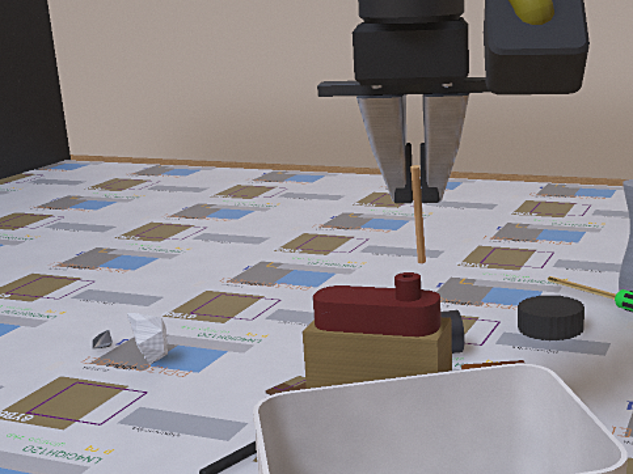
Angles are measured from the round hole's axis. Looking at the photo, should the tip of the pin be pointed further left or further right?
It should be pointed further left.
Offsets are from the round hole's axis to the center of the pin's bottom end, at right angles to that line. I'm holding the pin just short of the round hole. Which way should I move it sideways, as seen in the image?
Left.
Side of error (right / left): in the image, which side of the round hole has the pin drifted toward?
Right
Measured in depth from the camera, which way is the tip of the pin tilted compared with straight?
Away from the camera
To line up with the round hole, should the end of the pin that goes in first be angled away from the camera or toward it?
toward
